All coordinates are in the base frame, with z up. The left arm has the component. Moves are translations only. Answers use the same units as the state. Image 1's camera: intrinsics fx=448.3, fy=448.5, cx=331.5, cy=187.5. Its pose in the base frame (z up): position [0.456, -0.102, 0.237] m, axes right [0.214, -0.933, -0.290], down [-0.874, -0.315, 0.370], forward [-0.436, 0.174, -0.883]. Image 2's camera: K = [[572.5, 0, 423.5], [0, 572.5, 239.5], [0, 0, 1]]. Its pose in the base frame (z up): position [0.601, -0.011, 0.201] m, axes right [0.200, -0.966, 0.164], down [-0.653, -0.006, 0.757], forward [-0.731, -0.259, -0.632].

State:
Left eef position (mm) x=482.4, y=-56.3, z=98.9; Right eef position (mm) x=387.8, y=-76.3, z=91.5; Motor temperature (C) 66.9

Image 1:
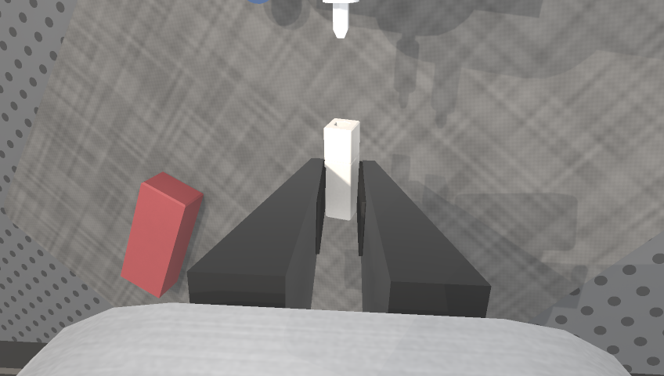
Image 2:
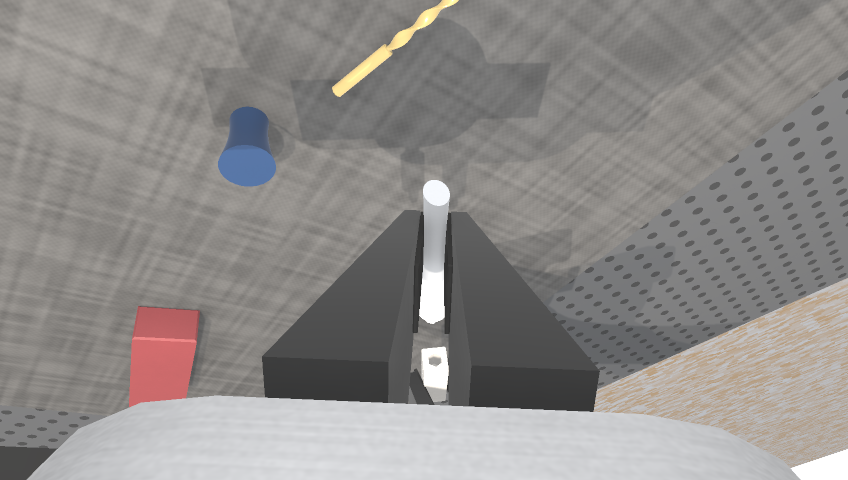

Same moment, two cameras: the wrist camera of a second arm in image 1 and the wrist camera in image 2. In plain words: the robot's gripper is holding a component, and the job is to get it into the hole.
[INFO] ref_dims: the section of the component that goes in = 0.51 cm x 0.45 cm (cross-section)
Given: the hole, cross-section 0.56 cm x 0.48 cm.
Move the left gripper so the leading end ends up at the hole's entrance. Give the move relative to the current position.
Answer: x=-26.1, y=-6.9, z=1.0
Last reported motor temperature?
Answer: 66.9 C
